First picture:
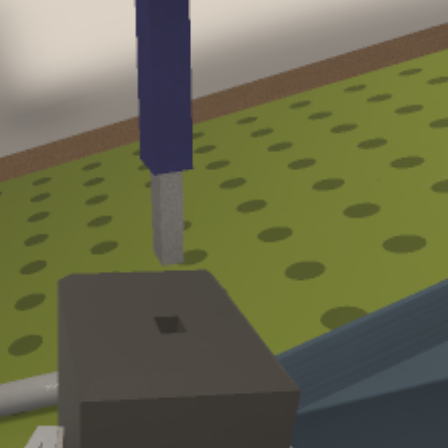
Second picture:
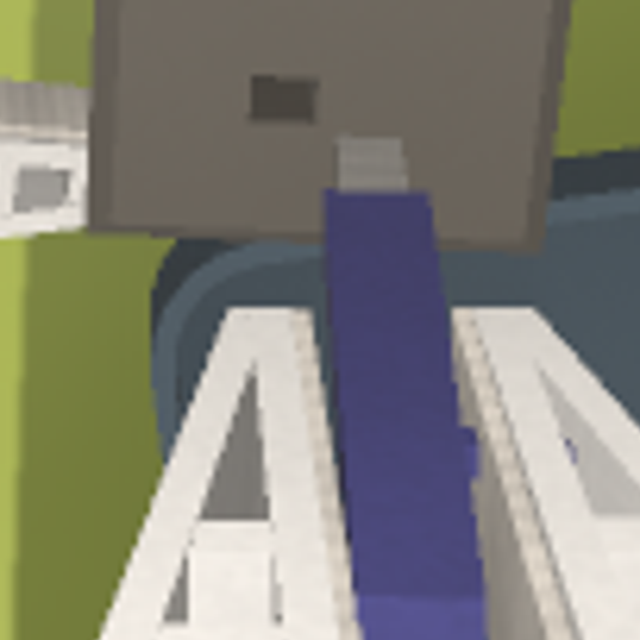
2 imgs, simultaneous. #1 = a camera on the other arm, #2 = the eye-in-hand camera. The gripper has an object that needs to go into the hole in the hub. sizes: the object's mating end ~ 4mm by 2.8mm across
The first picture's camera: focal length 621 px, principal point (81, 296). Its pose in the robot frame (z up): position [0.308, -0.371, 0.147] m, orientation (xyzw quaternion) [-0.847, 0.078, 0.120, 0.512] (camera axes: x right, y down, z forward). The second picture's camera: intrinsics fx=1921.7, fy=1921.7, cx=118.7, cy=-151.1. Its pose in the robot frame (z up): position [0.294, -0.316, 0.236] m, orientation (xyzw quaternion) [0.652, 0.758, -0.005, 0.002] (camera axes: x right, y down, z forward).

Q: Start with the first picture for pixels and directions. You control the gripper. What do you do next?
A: Tilt the object's tail end 5 degrees to the right and 6 degrees further from the camera, pivoting on its tip. Turn it 4 degrees clockwise, as seen from its tail end. Move the object 0.09 cm to the right and 0.48 cm nearer to the camera. Then push it straight in.
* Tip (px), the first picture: (168, 257)
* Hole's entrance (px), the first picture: (170, 324)
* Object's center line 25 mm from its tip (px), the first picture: (162, 51)
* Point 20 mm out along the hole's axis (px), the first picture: (183, 166)
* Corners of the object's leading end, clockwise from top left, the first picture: (153, 253), (174, 249), (183, 262), (162, 266)
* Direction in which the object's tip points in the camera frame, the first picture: [0.10, 0.85, 0.51]
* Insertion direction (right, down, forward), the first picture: [-0.01, 0.90, 0.43]
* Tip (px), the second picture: (368, 156)
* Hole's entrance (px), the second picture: (284, 100)
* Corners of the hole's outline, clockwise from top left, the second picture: (251, 75), (319, 78), (315, 124), (248, 121)
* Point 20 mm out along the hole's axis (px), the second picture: (308, 246)
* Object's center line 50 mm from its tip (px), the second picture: (414, 589)
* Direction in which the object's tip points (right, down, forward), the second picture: [0.09, -0.17, 0.98]
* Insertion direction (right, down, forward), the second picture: [0.01, -0.29, 0.96]
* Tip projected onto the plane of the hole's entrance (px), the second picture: (356, 109)
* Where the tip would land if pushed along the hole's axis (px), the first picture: (164, 307)
